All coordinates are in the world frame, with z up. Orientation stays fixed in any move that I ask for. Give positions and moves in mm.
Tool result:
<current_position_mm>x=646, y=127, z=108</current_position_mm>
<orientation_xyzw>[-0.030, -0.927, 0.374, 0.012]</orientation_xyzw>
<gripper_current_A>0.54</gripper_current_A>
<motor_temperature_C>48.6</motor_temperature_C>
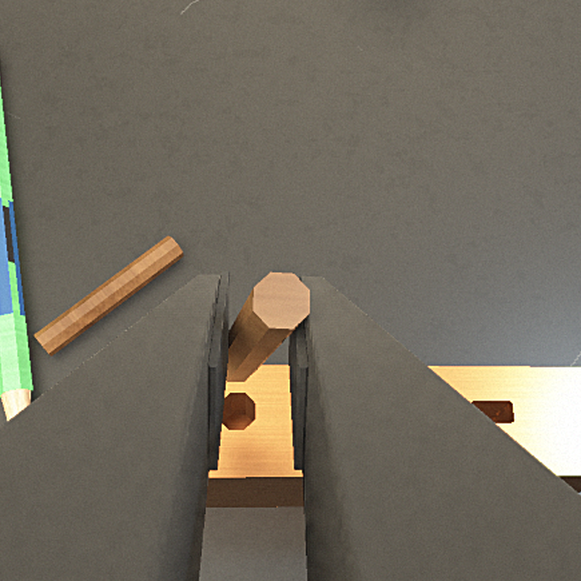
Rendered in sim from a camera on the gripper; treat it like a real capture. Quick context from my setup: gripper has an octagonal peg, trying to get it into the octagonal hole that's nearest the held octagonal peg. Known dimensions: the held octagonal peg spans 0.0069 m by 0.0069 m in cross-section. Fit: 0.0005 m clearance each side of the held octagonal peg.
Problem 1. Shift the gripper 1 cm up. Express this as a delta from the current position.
x=0, y=0, z=10
